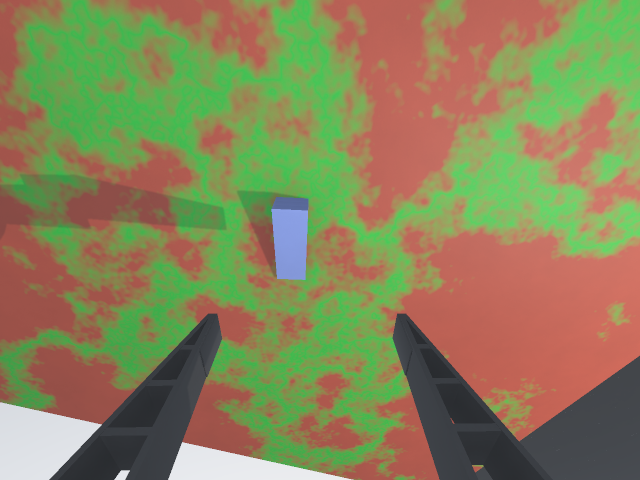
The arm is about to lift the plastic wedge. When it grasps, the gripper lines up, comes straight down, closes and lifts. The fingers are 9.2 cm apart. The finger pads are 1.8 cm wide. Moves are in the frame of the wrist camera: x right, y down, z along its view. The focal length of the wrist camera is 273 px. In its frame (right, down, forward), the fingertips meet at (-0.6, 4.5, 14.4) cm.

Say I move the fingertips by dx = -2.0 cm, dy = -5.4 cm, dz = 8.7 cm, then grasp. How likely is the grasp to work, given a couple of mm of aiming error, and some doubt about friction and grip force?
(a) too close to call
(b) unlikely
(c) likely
c

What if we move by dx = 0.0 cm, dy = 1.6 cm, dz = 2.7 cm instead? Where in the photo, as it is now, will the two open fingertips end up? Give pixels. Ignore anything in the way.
(235, 337) and (382, 337)

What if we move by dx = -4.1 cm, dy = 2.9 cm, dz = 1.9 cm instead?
(163, 364) and (318, 364)

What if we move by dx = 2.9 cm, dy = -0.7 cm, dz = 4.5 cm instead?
(285, 296) and (418, 296)

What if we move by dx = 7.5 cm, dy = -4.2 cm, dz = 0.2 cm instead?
(362, 246) and (531, 247)
